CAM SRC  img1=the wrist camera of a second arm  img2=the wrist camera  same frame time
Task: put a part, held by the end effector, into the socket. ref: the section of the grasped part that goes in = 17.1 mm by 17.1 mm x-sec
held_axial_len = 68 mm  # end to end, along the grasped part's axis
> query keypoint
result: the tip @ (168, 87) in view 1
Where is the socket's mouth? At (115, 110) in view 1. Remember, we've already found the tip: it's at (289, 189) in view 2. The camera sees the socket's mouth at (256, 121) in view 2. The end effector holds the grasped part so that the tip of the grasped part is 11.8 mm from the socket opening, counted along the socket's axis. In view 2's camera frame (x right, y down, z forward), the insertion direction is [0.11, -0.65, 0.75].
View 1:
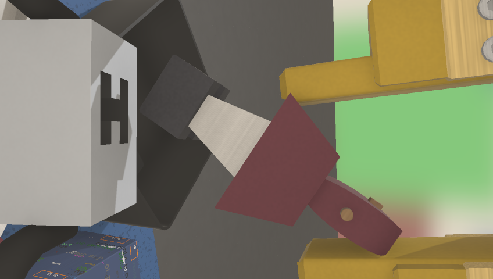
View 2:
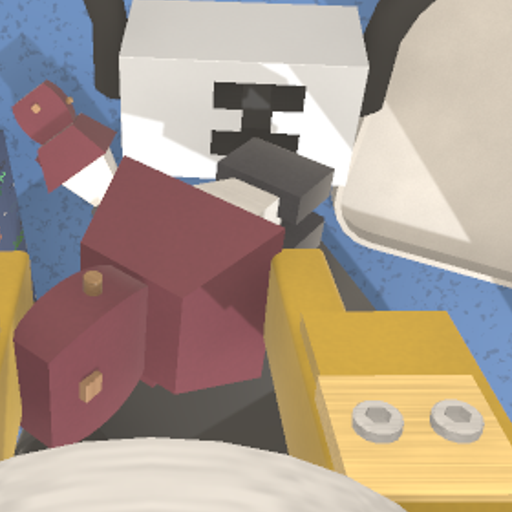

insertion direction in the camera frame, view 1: [-1.00, -0.01, 0.07]
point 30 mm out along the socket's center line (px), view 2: (256, 223)
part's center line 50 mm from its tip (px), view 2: (119, 325)
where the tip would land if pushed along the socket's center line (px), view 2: (287, 152)
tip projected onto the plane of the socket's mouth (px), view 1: (126, 87)
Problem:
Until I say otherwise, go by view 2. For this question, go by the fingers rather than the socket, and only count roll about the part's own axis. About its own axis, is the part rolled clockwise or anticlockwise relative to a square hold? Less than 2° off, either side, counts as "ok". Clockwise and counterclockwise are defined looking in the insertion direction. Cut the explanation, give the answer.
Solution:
clockwise
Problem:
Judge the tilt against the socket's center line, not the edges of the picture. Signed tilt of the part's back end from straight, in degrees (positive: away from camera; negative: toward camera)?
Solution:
-12.1°
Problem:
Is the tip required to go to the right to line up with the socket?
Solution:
no
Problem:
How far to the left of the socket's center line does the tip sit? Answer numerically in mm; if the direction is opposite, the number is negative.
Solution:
-6
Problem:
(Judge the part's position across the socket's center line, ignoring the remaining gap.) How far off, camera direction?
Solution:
8 mm too far from the camera.
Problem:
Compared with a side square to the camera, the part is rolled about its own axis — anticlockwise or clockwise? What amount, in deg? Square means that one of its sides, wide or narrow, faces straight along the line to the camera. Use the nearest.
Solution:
anticlockwise, 34.2°
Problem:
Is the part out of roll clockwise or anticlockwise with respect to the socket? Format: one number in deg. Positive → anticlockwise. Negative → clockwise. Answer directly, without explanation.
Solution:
0.0
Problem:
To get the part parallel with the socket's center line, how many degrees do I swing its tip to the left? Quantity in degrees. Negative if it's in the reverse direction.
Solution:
31.8
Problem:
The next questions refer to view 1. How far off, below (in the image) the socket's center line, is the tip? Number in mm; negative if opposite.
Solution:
-6
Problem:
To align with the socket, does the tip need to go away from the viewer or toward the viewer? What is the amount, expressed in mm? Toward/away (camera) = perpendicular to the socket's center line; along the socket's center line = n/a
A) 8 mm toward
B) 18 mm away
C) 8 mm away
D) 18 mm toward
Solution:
A
